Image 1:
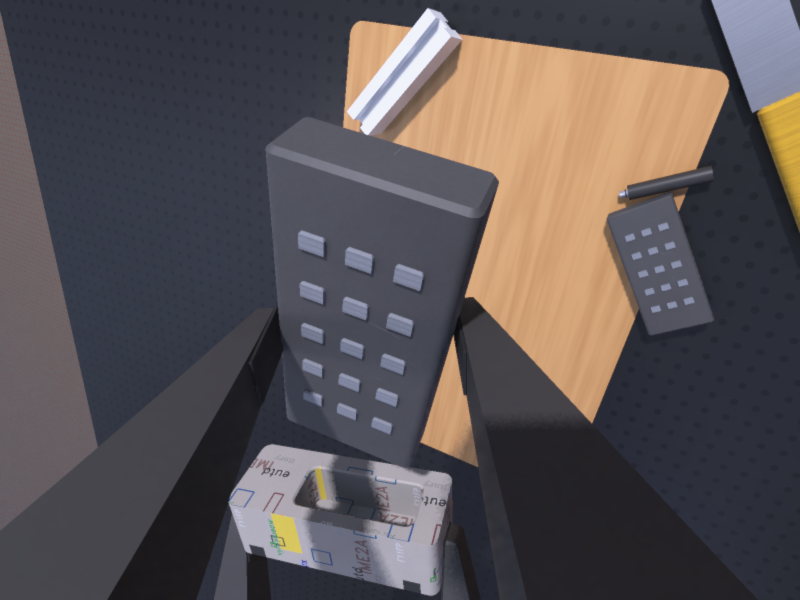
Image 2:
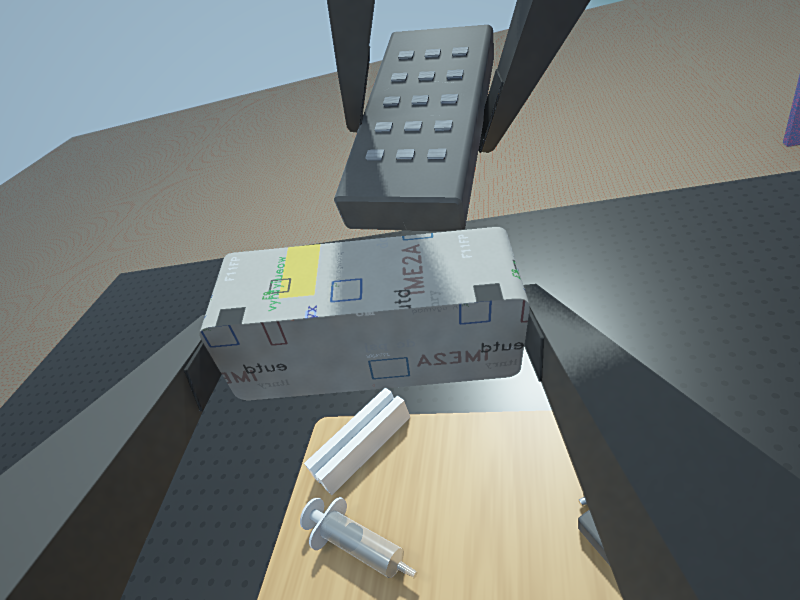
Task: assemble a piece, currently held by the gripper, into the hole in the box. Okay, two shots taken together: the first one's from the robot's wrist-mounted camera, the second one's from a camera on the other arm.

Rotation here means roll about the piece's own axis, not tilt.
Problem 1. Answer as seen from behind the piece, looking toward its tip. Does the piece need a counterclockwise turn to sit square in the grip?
Yes
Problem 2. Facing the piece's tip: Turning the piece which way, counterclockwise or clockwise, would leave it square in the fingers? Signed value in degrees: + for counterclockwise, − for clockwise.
-22
